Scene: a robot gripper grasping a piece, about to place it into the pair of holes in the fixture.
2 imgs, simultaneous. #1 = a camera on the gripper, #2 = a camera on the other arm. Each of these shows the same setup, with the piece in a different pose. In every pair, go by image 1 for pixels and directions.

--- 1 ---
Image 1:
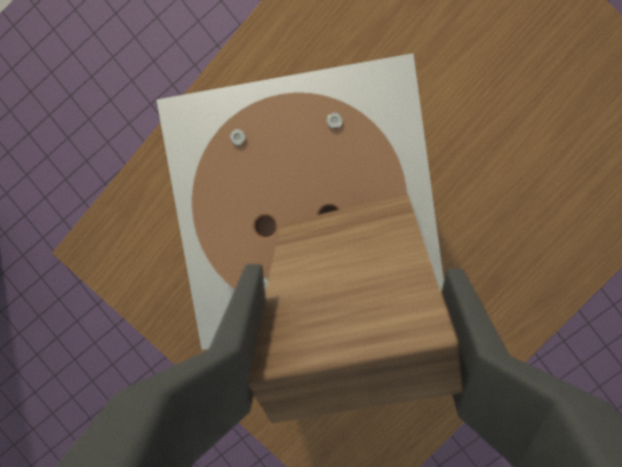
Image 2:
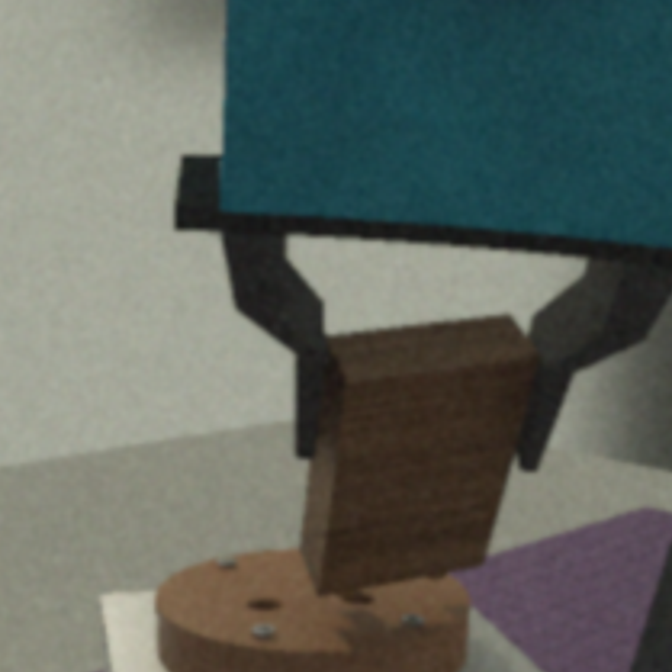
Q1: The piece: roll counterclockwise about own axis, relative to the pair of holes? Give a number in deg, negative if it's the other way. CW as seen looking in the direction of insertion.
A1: +5.8

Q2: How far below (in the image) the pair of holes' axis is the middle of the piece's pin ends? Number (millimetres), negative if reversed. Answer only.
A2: -1

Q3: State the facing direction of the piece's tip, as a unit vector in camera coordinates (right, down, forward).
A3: [0.01, -0.59, 0.81]

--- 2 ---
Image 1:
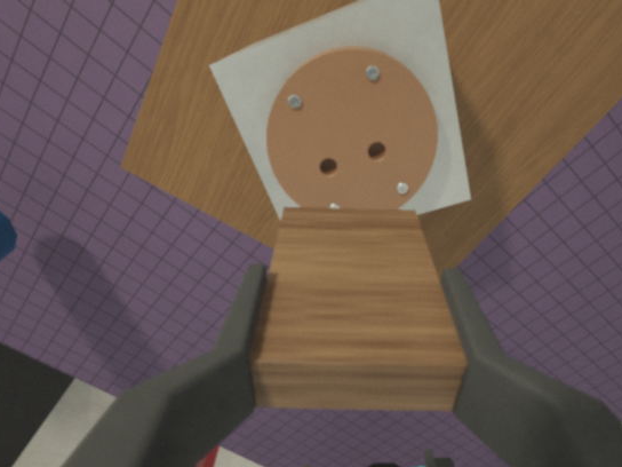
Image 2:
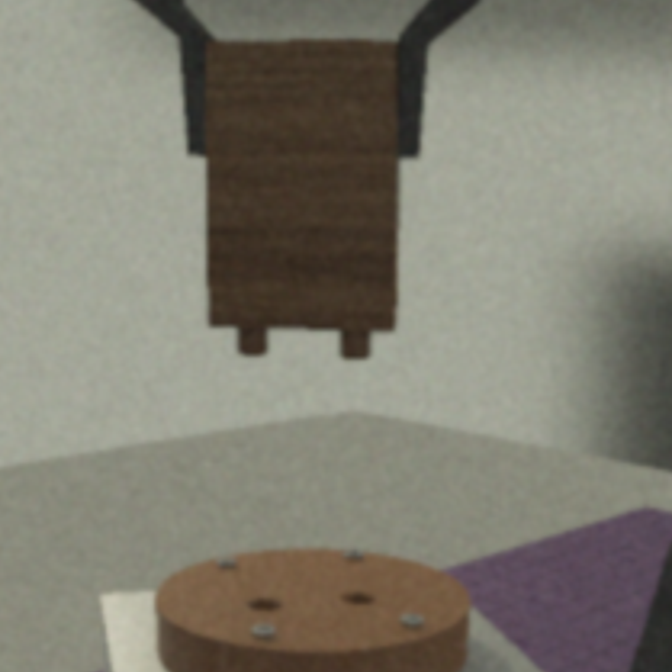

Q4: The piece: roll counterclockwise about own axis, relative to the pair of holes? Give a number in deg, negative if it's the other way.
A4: -20.3

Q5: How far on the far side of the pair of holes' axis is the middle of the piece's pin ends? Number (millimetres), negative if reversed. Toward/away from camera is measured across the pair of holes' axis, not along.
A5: 0

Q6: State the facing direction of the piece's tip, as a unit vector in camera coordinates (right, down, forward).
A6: [0.01, -0.59, 0.81]

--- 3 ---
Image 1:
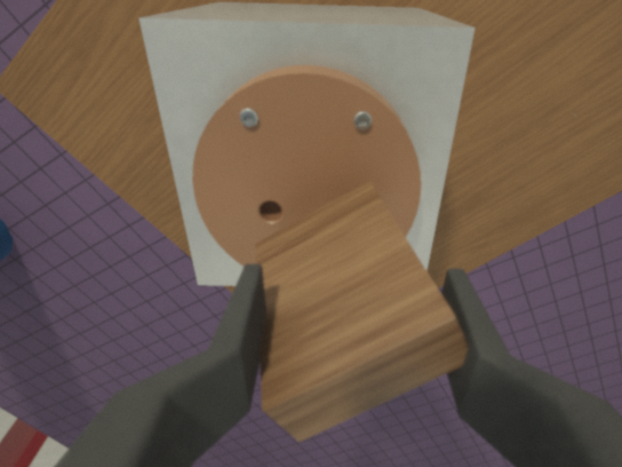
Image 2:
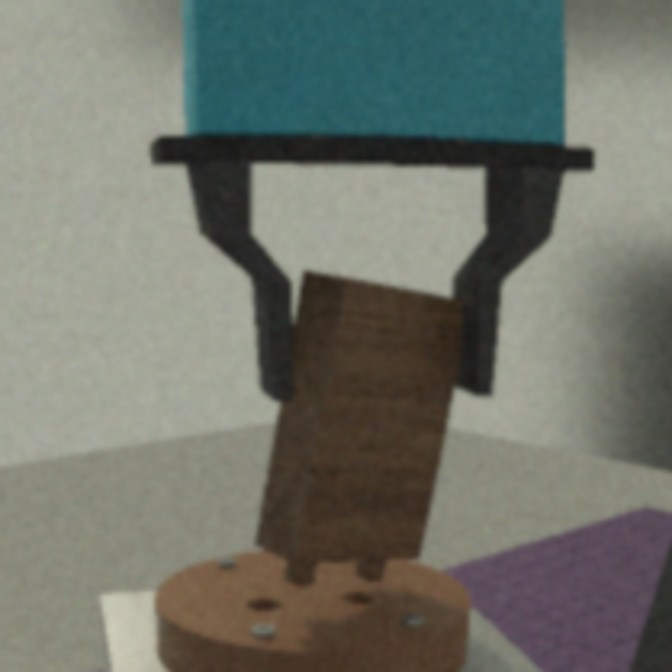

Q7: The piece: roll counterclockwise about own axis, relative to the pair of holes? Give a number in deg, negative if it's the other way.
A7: +28.6

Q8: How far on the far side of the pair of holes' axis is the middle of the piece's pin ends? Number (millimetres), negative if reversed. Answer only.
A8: -1

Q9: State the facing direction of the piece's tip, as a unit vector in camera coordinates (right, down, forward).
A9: [-0.18, -0.58, 0.80]
